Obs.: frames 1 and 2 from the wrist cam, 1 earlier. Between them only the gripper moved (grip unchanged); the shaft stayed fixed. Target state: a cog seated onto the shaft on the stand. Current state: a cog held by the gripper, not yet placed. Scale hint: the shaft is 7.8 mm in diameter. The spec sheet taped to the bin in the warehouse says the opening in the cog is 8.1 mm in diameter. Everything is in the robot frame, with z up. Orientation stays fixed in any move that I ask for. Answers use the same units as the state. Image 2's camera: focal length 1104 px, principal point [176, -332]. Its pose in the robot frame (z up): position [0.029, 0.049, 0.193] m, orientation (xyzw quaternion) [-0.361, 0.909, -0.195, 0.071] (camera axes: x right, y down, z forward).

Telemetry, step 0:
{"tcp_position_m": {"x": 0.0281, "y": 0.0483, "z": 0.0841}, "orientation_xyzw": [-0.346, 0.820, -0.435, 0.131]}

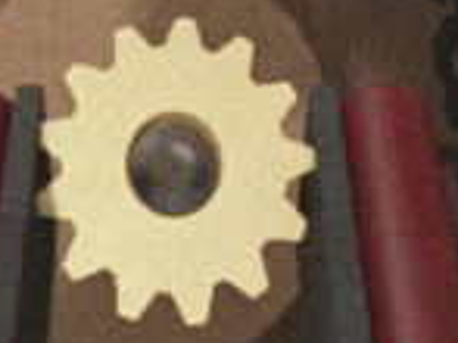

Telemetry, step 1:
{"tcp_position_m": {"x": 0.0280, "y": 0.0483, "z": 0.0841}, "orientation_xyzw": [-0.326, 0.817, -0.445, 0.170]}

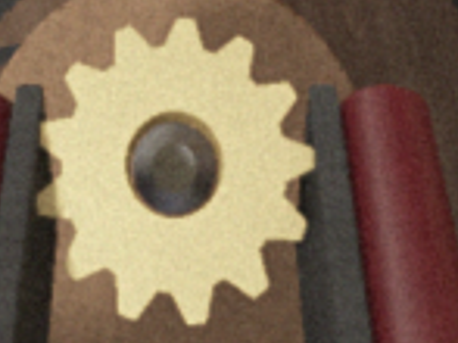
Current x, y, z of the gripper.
{"x": 0.0280, "y": 0.0483, "z": 0.0841}
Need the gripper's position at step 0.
{"x": 0.0281, "y": 0.0483, "z": 0.0841}
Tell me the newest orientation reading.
[-0.326, 0.817, -0.445, 0.170]
